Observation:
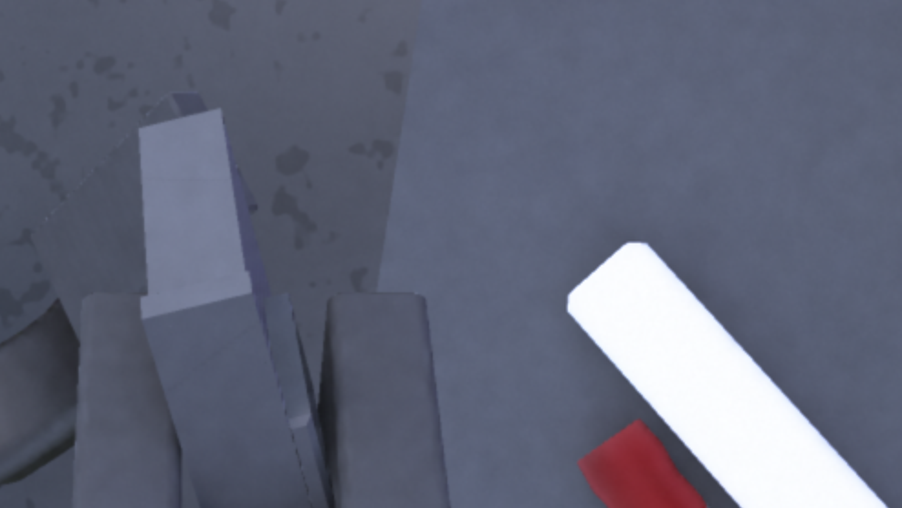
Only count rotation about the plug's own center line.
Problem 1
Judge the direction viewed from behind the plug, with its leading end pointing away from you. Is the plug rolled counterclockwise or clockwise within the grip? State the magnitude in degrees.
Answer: counterclockwise, 14°
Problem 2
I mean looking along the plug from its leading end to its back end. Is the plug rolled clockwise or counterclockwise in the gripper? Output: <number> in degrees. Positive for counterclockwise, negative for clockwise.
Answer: -14
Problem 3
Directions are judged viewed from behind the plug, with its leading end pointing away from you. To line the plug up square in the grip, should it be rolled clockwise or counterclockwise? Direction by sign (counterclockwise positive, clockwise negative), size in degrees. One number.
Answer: -14
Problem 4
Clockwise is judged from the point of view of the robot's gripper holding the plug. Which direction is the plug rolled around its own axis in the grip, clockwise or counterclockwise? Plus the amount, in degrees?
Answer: counterclockwise, 14°
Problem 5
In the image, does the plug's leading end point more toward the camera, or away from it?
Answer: away
